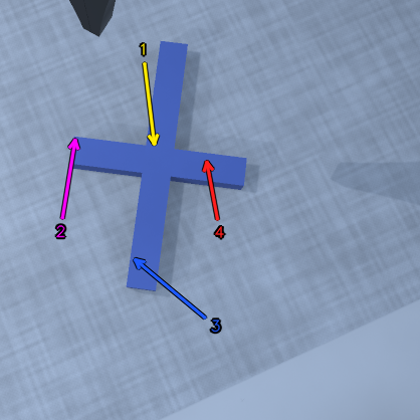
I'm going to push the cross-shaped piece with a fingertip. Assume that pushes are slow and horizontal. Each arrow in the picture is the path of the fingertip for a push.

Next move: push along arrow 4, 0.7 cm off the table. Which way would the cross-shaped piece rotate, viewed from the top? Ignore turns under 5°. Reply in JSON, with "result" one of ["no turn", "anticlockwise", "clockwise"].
{"result": "anticlockwise"}
